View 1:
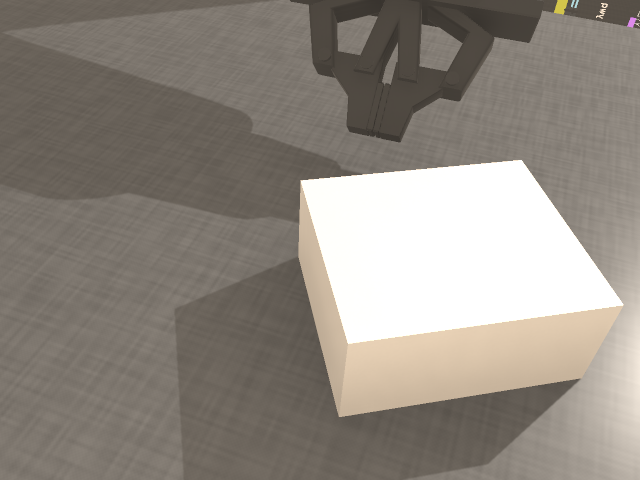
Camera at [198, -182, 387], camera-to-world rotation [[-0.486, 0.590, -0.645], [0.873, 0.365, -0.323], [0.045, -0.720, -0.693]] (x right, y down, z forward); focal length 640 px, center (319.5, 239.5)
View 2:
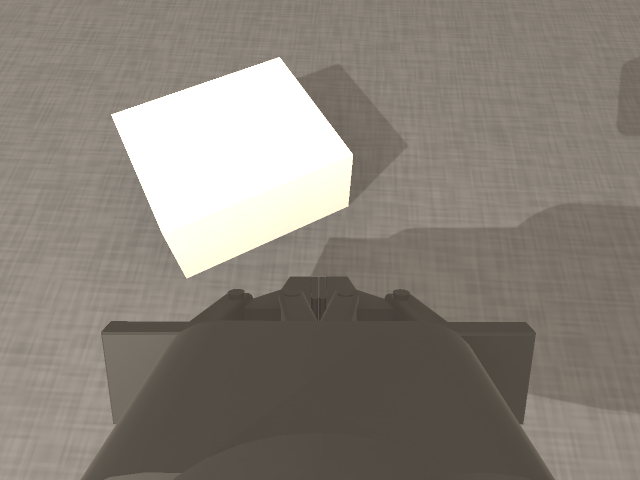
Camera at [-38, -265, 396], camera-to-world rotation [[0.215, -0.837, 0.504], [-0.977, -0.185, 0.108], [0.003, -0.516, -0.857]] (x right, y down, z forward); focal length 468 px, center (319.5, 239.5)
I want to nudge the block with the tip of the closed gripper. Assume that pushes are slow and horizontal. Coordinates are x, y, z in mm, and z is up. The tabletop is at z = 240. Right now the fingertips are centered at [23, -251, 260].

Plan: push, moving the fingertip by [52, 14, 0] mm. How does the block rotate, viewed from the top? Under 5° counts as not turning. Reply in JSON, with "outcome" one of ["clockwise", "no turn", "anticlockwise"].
{"outcome": "anticlockwise"}

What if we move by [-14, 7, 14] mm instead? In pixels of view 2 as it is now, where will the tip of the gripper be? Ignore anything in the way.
[284, 311]

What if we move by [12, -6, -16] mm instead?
[342, 283]
